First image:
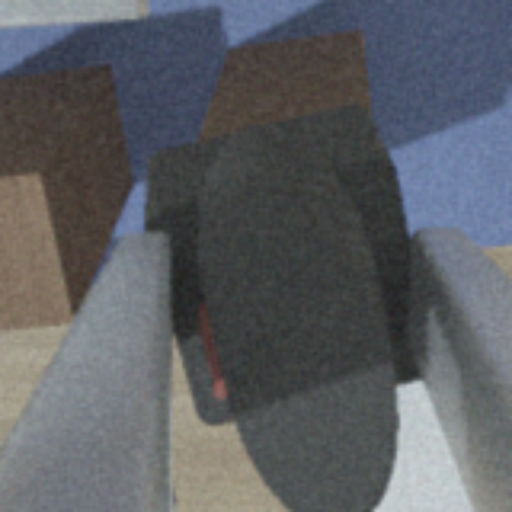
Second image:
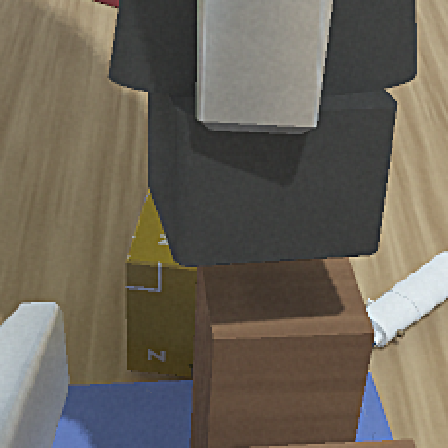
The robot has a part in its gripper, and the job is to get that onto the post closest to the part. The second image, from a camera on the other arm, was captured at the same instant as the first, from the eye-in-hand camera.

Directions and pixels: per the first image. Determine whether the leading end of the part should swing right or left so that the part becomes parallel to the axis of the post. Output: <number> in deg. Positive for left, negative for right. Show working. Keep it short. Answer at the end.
Leading end at (278, 229)
30 mm back along its center line: (298, 325)
If it were straight, that would be at (265, 327)
The difference has a component of 32.5 px right
At about 8.6 px/mm, that's 32.5 / 8.6 = 3.8 mm
Its tail end leans asin(3.8 / 30) = 7° that way, so its leading end points left
So: -7
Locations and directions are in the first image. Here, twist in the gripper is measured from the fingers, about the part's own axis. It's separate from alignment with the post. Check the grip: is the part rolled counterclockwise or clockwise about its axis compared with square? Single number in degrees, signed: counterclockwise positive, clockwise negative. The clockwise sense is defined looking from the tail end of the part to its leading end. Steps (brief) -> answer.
Across its leading end, its midline runs from (171, 254) to (387, 203)
Square in the fingers, that would run from (168, 231) to (389, 227)
So it's rolled about 13° counterclockwise
So: +13
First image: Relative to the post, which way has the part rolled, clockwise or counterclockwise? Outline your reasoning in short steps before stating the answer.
Across its leading end, its midline runs from (171, 254) to (387, 203)
Matched to the post, that would run from (169, 246) to (388, 211)
So it's rolled about 5° counterclockwise
So: Counterclockwise
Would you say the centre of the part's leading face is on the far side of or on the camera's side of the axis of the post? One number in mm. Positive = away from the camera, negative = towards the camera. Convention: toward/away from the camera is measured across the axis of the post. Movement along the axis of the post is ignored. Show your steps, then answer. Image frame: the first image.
The first image: leading end at (278, 229), post at (290, 225)
The second image: leading end at (257, 216), post at (282, 286)
Let g be the gap along the axis, d the offset away from the first image's camera, and s the offset to the right in the first image
s ≈ -1.5 mm
In the first image it looks 0.7 mm out along the axis: 0.38 g + 0.92 d + 0.01 s = 0.7
In the second image it looks 10.5 mm out along the axis: 0.8 g - 0.02 d + 0.59 s = 10.5
Solving: g = 14.1 mm, d = -5.0 mm
So: -5.0
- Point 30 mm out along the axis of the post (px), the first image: (279, 314)
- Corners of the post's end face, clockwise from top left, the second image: (197, 244), (342, 241), (375, 333), (213, 339)
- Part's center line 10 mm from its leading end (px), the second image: (260, 155)
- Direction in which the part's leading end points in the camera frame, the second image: [-0.05, 0.84, 0.54]
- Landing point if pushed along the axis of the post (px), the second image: (251, 288)
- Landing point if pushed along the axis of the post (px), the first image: (283, 192)
